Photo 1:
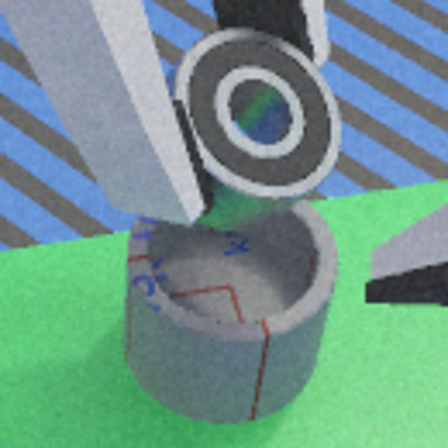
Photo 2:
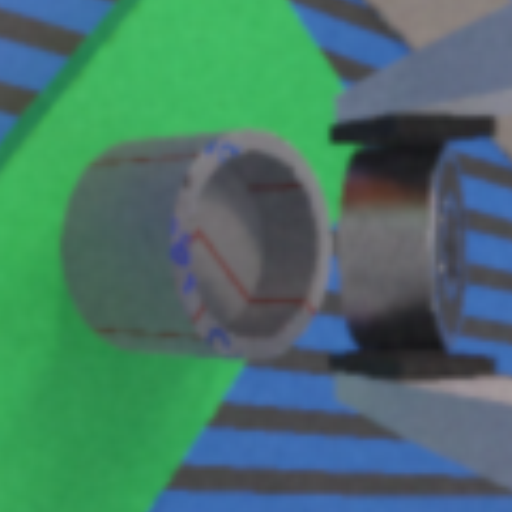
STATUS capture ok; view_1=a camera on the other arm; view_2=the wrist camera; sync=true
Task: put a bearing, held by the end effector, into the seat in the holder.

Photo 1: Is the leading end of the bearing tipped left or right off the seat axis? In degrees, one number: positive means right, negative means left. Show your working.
Leading end at (222, 147)
10 mm back along its center line: (258, 113)
If it were straight, that would be at (228, 93)
The difference has a component of 32.1 px right
At about 8.06 px/mm, that's 32.1 / 8.06 = 4.0 mm
Its tail end leans asin(4.0 / 10) = 24° that way, so its leading end points left
Answer: -24
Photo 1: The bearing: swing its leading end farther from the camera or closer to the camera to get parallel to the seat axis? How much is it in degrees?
11° closer
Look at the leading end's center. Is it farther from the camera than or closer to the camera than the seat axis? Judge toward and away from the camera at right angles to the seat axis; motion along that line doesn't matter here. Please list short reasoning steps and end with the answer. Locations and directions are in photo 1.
Photo 1: leading end at (222, 147), seat at (232, 252)
Photo 2: leading end at (362, 248), seat at (258, 245)
Let g be the gap along the axis, d the offset away from photo 1's camera, and s the offset to the right in photo 1
s ≈ -3.2 mm
In photo 1 it looks 13.3 mm out along the axis: 0.62 g + 0.78 d + 0.01 s = 13.3
In photo 2 it looks 12.2 mm out along the axis: 0.72 g - 0.3 d + 0.62 s = 12.2
Solving: g = 20.1 mm, d = 1.1 mm
Answer: Farther
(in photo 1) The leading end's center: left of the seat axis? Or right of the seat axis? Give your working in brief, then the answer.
Leading end at (222, 147), seat at (232, 252)
Gap along the axis ≈ 20.1 mm
Pushed straight in, it lands at (210, 243)
Its miss has a component of 23.0 px left
Scale that way ≈ 7.13 px/mm
Offset = 23.0 / 7.13 = 3.2 mm
Answer: Left
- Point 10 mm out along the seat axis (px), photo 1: (239, 206)
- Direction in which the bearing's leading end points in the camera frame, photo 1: [-0.36, 0.29, 0.89]
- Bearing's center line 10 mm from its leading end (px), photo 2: (447, 246)
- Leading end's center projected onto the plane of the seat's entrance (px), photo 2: (239, 248)
